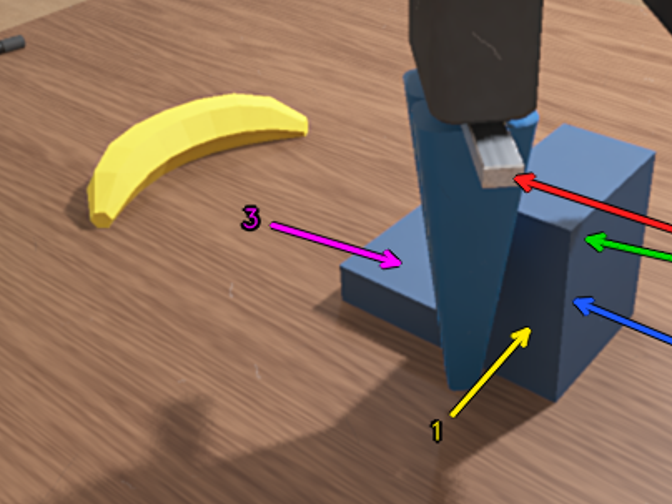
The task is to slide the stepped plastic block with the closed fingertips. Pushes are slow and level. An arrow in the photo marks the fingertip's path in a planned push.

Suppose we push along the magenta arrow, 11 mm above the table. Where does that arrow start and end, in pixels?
From (272, 225) to (397, 262)

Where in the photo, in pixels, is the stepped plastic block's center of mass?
(524, 263)

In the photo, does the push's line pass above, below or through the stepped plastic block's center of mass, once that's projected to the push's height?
Through it

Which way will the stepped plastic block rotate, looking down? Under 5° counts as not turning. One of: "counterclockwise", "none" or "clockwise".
none
